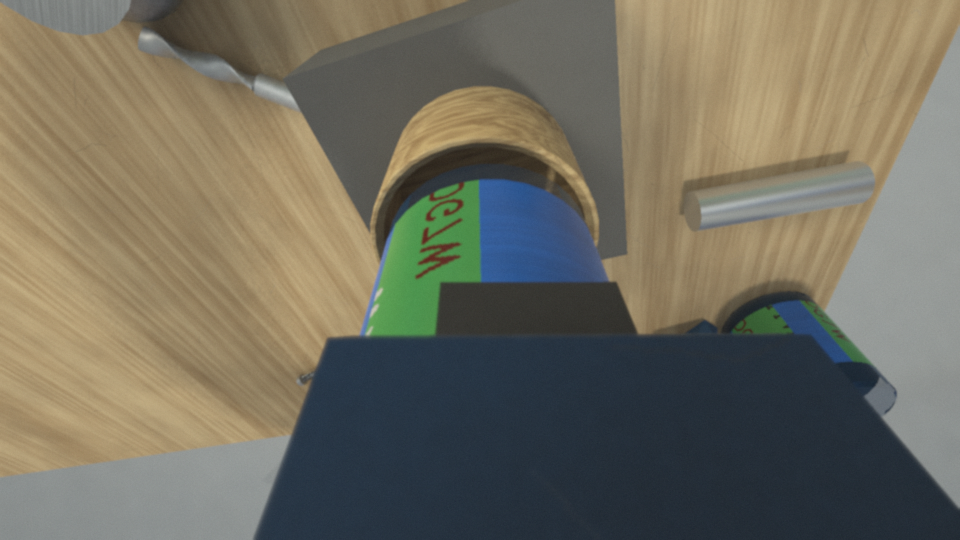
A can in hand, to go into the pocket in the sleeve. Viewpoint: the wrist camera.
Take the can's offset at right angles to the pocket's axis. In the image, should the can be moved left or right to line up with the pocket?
Left
